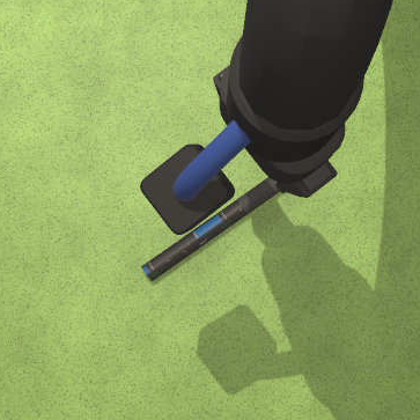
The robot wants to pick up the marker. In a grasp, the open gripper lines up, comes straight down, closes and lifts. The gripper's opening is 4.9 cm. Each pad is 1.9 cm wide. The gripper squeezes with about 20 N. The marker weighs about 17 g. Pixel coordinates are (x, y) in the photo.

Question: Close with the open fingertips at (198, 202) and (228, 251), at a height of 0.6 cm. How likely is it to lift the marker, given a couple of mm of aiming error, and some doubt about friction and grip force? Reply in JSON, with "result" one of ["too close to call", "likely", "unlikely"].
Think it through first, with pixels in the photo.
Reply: Way in: clear.
The fingers overlap it by 1.1 cm from their tips.
Width at the pads: 1.6 cm
Once gripped, the pads press on it head-on.
Weight: about 17 g
Center of mass: (213, 226), 0.0 cm horizontally from the middle of where it's gripped
The pads can hold that.
Answer: {"result": "likely"}
